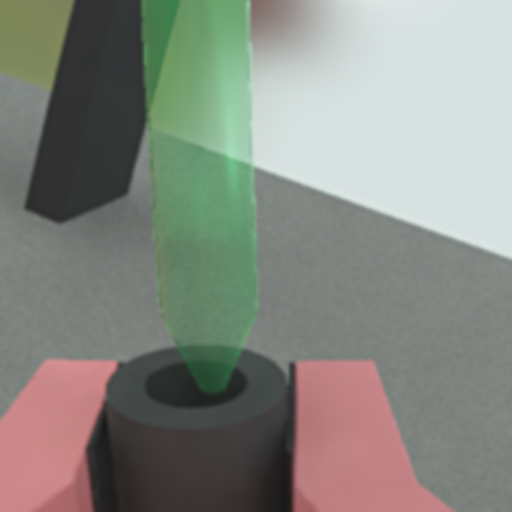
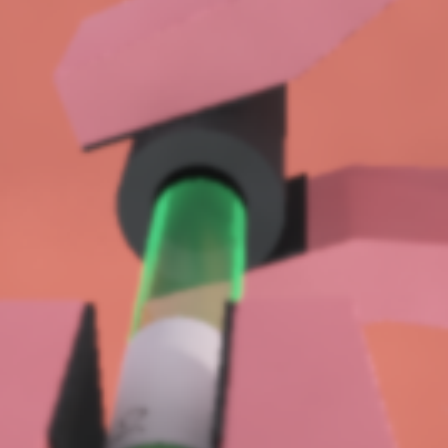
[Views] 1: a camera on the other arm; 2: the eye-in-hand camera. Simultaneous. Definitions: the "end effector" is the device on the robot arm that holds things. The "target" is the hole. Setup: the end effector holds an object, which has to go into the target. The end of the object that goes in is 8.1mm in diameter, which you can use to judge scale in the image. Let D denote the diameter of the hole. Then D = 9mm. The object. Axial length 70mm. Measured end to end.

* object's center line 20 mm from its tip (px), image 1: (201, 159)
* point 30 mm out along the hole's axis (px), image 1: (178, 32)
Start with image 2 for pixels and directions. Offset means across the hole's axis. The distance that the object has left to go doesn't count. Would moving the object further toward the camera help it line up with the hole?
No
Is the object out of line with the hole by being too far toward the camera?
Yes
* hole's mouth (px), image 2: (199, 209)
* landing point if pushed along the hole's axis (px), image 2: (204, 191)
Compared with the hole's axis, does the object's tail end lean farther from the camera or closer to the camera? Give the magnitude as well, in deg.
0°
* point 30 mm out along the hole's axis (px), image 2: (175, 361)
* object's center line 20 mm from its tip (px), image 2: (191, 283)
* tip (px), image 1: (212, 387)
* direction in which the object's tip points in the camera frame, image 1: [0.02, 0.97, 0.24]
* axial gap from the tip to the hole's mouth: 0 mm
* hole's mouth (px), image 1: (195, 383)
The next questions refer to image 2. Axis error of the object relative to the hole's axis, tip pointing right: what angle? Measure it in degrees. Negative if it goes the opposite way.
0
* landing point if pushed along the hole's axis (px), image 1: (212, 389)
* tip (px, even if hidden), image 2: (204, 191)
